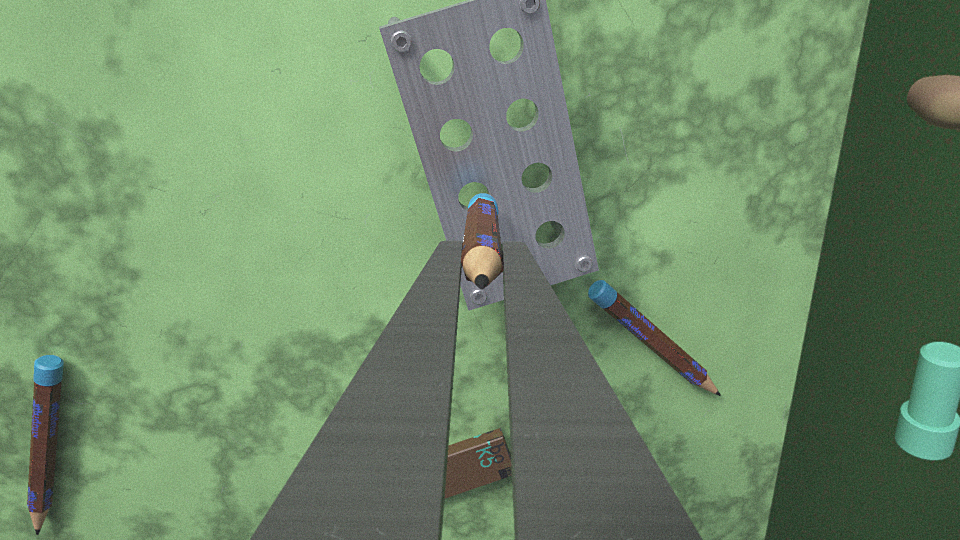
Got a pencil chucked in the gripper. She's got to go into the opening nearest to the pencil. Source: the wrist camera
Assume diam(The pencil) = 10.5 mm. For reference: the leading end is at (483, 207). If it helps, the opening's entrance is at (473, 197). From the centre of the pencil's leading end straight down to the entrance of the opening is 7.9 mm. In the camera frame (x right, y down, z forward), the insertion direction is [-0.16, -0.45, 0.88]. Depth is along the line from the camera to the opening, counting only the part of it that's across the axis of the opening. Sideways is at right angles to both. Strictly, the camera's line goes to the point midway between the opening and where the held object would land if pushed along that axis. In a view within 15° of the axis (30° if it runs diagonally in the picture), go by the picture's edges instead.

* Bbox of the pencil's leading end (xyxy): [471, 195, 494, 219]
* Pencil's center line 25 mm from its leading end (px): (482, 220)
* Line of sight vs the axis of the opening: 23 degrees
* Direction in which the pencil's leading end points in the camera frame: [0.01, -0.25, 0.97]
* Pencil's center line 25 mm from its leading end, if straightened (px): (495, 236)
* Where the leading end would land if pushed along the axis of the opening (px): (479, 199)
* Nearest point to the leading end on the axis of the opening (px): (477, 205)
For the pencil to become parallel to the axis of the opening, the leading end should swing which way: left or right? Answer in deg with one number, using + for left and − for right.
4
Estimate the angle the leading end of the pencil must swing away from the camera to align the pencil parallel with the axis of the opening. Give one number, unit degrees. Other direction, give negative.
-16
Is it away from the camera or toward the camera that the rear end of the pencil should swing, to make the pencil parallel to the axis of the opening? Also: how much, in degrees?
16 degrees away
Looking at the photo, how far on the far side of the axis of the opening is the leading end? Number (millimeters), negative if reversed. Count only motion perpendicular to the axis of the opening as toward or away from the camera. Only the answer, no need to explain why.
2
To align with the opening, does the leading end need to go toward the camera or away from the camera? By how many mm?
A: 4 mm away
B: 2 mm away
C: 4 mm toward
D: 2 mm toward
D
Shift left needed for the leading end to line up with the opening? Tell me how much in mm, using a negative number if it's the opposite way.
1
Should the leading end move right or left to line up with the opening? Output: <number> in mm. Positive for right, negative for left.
-1
